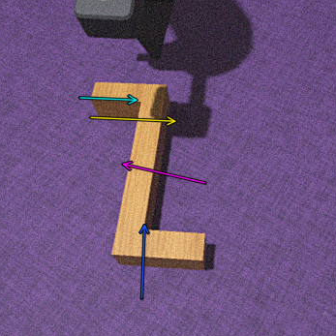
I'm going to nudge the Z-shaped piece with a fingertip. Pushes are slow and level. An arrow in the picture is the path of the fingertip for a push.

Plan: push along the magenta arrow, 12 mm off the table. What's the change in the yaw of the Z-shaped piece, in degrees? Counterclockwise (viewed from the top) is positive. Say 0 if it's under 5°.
0
